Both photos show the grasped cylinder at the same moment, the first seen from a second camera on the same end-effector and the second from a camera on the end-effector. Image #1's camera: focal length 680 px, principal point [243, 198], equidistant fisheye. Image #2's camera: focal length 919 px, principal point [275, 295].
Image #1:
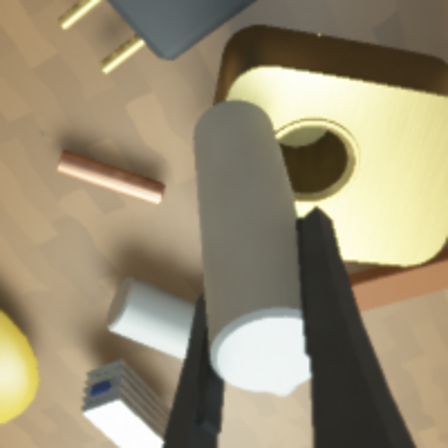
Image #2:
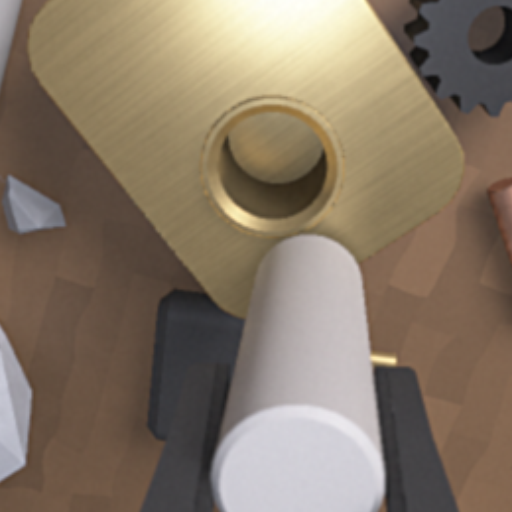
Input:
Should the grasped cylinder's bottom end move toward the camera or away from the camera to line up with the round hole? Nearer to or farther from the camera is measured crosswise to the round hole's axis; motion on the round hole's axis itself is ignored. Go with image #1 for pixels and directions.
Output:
Away
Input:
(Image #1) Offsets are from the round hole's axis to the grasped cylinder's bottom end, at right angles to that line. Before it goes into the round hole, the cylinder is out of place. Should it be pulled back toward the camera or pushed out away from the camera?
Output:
Pushed out
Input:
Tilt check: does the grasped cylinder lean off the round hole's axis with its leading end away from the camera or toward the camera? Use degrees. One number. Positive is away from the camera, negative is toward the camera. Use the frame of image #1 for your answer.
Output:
-2
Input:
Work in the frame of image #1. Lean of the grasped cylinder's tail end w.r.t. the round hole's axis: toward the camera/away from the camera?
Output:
Away
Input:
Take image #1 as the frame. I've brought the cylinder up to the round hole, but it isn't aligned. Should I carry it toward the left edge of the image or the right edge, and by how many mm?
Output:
The right edge, 20 mm
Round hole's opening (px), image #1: [310, 164]
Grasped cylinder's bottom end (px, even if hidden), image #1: [233, 134]
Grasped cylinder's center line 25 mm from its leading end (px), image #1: [242, 185]
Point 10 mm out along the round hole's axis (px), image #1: [315, 183]
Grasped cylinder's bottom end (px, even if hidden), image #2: [308, 284]
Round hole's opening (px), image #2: [272, 169]
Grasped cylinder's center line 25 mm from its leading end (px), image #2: [306, 328]
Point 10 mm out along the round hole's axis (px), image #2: [270, 182]
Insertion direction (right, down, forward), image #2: [0.03, -0.38, 0.92]
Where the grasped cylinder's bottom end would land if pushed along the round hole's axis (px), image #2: [308, 280]
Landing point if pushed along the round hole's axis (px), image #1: [233, 129]
